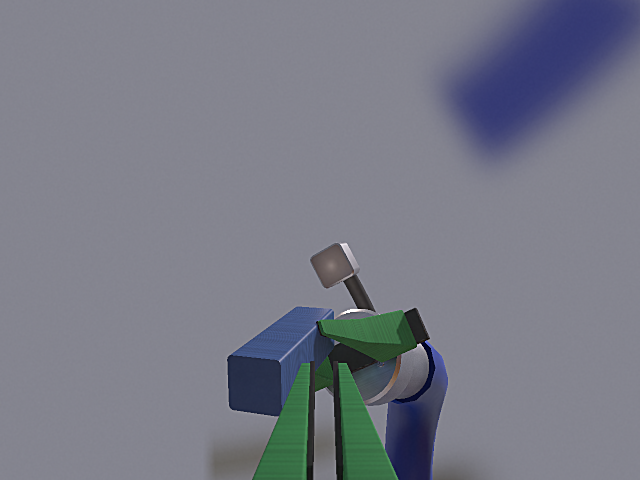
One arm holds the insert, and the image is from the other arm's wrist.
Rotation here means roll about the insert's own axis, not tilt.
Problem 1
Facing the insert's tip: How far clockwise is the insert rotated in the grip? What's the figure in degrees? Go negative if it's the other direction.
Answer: 29

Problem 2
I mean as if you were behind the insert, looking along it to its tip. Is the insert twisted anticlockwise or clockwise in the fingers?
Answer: Anticlockwise
